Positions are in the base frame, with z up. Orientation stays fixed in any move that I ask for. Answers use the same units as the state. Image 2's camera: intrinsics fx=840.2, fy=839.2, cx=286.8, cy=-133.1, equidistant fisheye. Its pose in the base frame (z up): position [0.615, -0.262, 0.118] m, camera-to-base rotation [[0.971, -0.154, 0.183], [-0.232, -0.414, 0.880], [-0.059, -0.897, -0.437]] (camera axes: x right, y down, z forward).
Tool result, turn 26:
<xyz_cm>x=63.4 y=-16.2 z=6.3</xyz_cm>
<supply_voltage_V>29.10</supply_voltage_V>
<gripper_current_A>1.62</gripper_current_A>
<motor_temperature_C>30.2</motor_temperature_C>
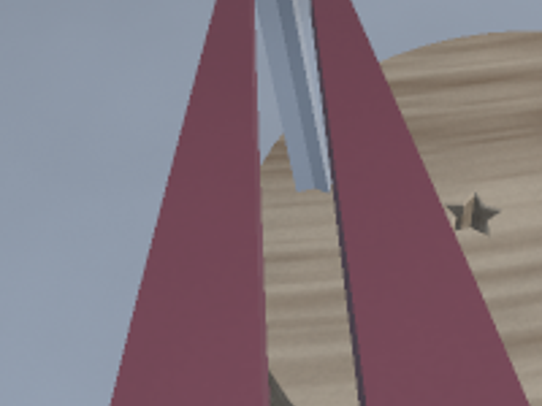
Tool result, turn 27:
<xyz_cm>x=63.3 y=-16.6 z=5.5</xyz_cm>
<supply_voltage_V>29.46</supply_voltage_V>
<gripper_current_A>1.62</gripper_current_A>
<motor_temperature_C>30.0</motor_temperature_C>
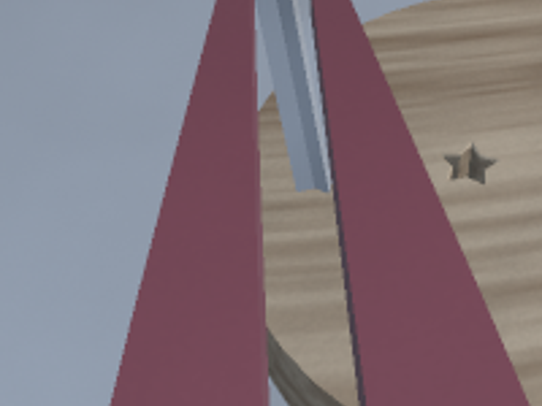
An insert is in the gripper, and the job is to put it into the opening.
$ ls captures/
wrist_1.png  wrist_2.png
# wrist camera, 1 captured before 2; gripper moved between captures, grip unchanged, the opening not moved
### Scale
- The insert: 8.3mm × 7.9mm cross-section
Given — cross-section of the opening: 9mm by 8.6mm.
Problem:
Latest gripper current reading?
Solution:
1.62 A
